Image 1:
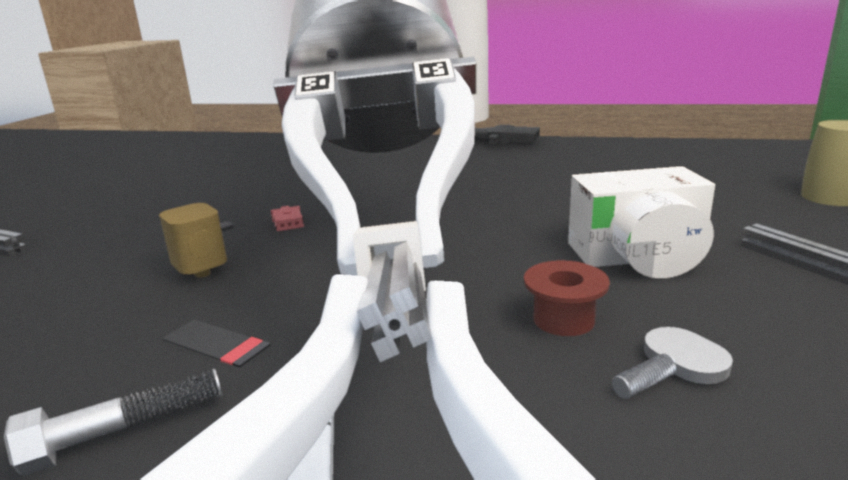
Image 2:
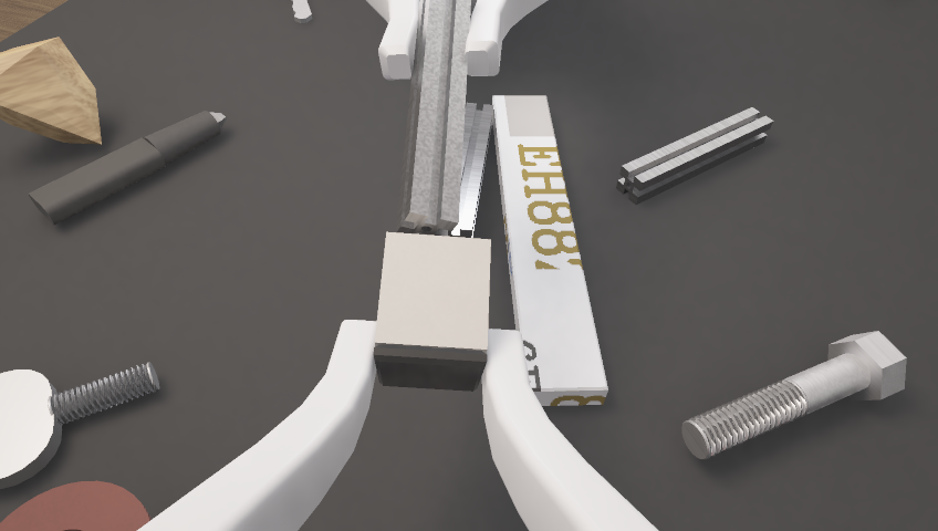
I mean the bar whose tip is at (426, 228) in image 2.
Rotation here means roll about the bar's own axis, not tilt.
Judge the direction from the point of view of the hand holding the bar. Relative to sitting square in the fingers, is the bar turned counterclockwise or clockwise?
Counterclockwise
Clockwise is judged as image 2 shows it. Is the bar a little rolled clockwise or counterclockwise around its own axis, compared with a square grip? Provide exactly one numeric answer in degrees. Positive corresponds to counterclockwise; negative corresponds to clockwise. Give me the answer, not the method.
-28
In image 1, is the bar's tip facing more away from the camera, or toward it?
Away
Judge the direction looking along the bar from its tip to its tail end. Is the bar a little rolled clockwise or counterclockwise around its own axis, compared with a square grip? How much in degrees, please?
28 degrees clockwise
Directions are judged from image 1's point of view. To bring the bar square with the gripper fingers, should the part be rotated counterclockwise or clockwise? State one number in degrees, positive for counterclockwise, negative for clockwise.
-28
